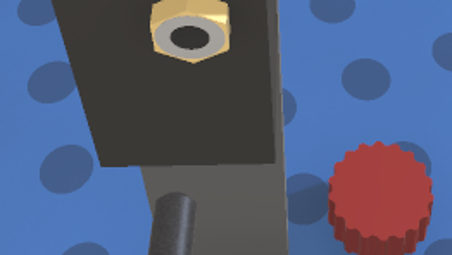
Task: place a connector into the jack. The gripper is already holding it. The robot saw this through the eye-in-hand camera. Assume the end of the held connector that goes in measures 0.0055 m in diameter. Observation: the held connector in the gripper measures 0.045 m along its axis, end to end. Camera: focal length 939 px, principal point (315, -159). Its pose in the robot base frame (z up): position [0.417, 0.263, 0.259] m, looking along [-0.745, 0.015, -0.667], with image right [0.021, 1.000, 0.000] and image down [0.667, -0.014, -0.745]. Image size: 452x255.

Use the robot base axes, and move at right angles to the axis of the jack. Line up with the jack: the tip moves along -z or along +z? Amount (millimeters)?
+z, 1.3 mm
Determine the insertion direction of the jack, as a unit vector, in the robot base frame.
[-1.00, 0.00, 0.00]
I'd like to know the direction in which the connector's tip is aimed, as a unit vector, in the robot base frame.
[-1.00, 0.02, 0.00]
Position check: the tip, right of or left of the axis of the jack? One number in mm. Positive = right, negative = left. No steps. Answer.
0.3
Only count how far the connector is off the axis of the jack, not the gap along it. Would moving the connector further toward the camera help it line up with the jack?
Yes
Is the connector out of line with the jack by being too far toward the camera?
No
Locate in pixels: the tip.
(176, 199)
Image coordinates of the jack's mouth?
(190, 37)
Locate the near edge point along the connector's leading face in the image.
(177, 191)
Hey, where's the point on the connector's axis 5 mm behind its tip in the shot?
(172, 236)
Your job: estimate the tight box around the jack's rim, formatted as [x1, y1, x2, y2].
[170, 25, 209, 49]
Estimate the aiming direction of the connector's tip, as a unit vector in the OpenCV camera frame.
[0.00, -0.67, 0.75]
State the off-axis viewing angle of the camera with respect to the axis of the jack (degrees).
54°
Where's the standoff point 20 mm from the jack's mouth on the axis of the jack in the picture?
(178, 161)
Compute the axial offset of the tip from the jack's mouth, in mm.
24.6 mm
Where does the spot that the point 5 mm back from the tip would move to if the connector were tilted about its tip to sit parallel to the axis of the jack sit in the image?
(173, 236)
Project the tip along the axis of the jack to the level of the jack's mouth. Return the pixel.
(191, 43)
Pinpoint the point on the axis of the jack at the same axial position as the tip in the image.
(175, 194)
